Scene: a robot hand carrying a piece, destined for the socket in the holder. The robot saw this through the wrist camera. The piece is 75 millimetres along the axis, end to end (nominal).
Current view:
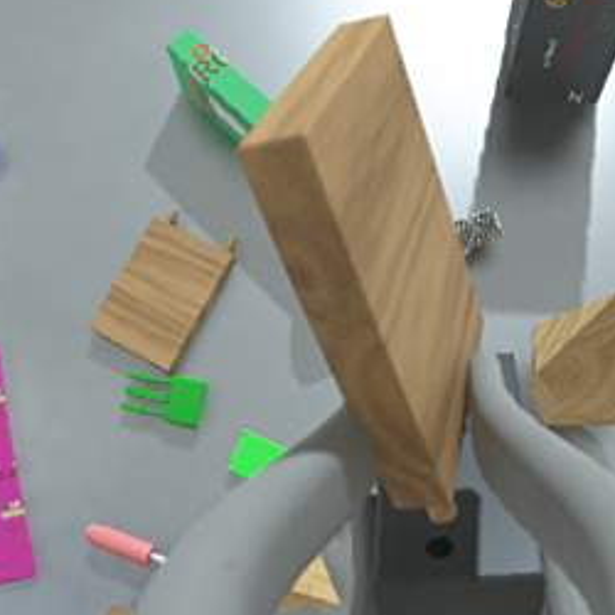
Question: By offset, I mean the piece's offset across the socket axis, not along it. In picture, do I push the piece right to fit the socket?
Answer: No
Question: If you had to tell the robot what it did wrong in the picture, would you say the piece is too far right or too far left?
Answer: I'd say it's too far right.
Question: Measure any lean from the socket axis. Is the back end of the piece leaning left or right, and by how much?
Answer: Left, 14°
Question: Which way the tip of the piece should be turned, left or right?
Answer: It should be turned to the left.
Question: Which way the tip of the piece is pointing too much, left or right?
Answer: It points too much to the right.
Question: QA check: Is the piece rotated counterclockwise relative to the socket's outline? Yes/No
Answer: No
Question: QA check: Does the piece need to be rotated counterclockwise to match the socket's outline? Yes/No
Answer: Yes
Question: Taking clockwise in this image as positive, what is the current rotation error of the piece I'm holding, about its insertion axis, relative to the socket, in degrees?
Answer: +10°
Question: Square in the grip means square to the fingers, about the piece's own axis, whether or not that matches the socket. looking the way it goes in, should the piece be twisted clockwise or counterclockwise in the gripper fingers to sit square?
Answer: counterclockwise
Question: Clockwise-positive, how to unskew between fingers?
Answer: -10°
